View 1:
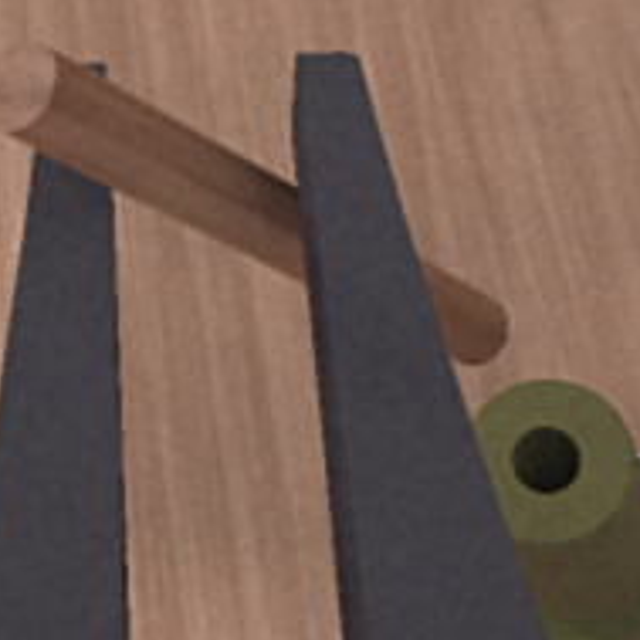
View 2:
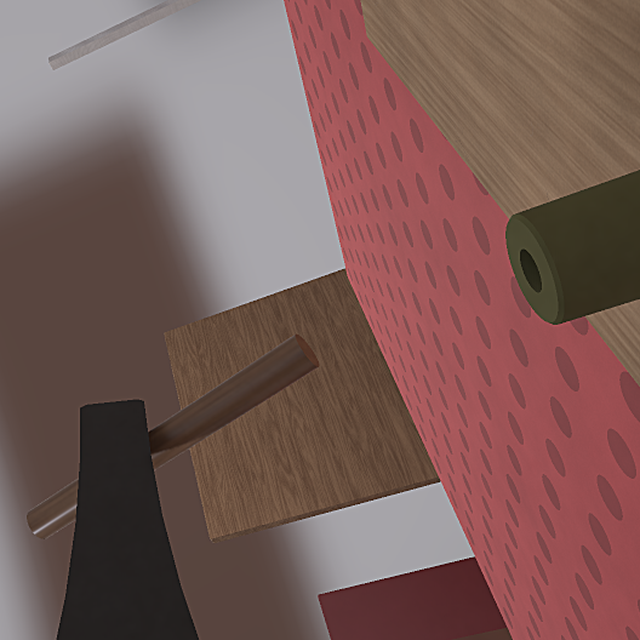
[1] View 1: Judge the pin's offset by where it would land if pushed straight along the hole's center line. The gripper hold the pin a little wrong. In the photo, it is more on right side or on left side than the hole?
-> Left side

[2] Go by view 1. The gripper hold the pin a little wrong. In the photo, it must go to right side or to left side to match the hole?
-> Right side

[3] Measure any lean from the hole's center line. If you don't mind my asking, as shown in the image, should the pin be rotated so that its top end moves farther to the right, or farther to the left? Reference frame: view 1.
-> Its top end should move 20° farther to the right.

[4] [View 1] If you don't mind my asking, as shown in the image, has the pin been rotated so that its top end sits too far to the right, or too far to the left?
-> Its top end sits 20° too far to the left.
